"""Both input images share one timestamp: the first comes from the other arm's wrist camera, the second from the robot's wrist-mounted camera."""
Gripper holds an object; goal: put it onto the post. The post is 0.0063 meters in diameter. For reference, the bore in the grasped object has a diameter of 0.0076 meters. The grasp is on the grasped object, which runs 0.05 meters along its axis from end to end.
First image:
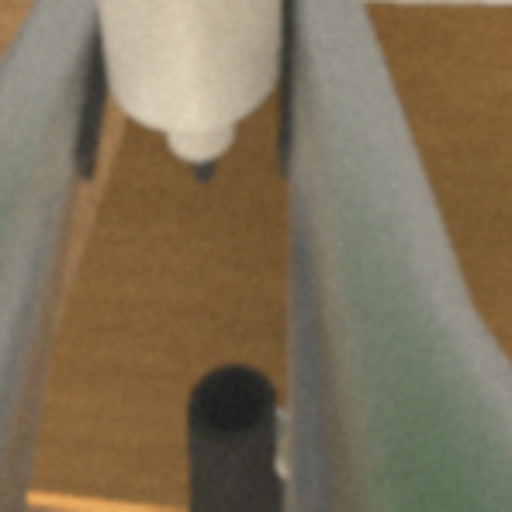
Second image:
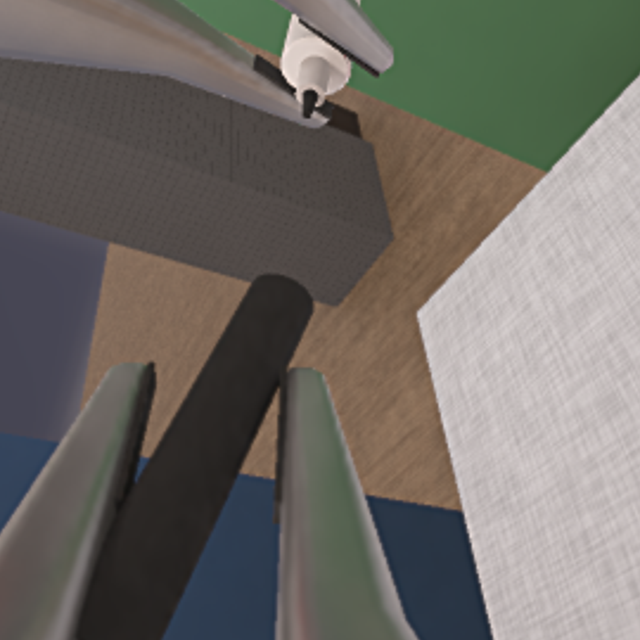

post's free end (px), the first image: x=204, y=173
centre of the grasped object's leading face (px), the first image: x=232, y=400
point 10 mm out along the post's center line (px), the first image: x=209, y=240
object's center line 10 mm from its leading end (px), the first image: x=232, y=469
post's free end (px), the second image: x=306, y=114
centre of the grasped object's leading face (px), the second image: x=282, y=298
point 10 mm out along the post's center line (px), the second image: x=299, y=151
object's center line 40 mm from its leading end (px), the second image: x=145, y=560
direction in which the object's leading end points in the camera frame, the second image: [0.30, -0.59, 0.75]
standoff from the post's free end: 41.5 mm
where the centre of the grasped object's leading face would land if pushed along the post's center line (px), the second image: x=315, y=115
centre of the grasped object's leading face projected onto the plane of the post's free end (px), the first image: x=215, y=160

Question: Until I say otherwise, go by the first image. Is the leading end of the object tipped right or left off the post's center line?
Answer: right

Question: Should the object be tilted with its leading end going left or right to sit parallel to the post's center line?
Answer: left

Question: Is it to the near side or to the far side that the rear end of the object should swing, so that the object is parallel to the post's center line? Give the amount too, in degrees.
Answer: far side, 14°

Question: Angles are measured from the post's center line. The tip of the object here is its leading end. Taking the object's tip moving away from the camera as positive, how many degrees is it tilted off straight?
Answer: 14°

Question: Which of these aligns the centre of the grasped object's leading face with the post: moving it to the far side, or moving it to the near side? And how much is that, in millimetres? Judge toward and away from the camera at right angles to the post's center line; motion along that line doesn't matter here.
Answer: near side, 1.1 mm

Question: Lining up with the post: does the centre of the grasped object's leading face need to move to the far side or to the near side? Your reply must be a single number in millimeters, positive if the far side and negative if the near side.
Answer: -1.1
